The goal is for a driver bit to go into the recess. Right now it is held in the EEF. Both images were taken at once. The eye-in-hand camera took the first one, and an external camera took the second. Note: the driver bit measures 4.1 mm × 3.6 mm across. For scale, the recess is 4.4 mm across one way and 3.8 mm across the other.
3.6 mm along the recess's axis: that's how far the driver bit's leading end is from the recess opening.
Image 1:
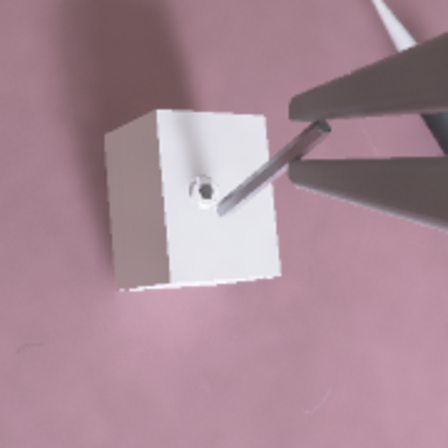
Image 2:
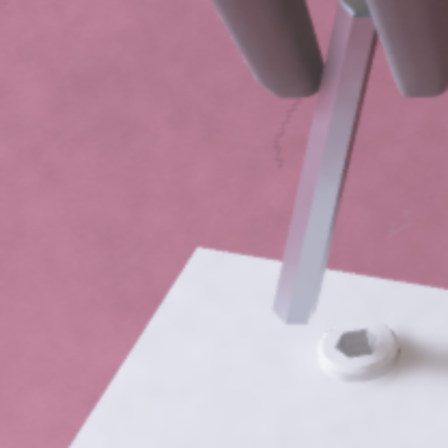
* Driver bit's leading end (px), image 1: (221, 211)
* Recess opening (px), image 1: (206, 190)
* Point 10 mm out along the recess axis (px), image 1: (230, 183)
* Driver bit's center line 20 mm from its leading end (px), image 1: (271, 170)
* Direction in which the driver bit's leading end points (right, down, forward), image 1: [-0.48, 0.47, 0.74]
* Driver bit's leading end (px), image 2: (293, 311)
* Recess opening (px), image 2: (357, 343)
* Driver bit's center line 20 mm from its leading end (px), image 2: (328, 156)
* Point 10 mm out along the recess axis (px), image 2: (345, 257)
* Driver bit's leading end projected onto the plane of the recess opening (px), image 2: (298, 342)
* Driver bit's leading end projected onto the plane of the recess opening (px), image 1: (212, 213)

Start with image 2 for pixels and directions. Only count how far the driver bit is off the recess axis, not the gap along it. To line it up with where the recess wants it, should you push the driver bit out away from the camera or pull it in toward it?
Pull in

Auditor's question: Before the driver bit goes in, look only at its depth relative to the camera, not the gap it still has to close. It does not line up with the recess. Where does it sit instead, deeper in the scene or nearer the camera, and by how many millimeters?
Deeper in the scene, 1 mm

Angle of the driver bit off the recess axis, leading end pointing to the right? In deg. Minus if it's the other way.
-15

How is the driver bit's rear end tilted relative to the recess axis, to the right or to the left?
Right

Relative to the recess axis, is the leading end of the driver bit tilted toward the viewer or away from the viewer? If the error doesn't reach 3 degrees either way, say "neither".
Away
